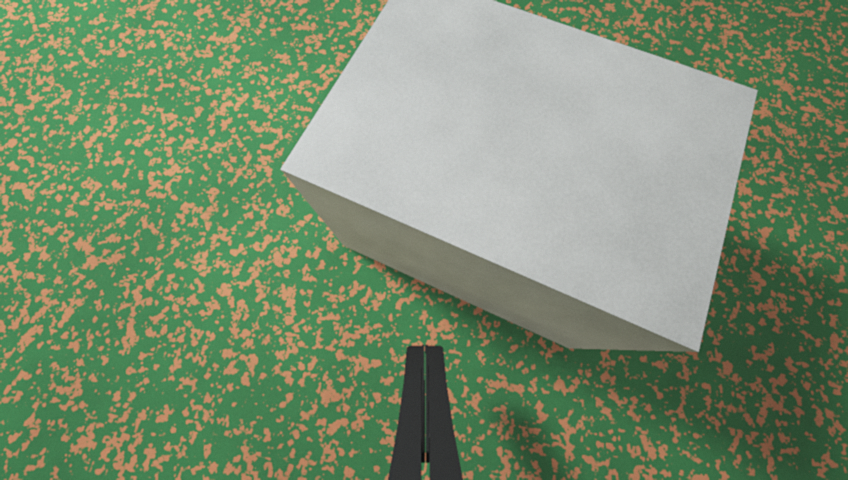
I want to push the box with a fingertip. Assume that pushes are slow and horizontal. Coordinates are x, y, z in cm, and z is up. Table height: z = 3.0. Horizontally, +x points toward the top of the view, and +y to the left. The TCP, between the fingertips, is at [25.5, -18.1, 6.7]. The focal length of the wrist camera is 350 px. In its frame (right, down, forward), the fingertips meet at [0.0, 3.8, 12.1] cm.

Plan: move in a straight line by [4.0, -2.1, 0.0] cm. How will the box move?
It slides along with almost no turn.

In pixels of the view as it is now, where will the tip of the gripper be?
[479, 237]

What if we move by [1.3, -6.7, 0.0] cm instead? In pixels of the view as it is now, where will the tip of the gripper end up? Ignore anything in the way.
[612, 310]

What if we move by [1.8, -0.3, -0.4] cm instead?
[431, 297]
